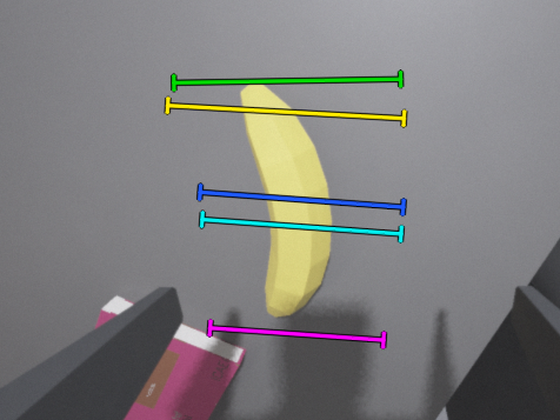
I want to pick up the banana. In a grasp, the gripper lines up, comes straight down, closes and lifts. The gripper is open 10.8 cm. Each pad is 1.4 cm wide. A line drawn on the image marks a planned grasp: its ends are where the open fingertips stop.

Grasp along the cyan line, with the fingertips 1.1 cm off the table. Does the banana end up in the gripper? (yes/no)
yes
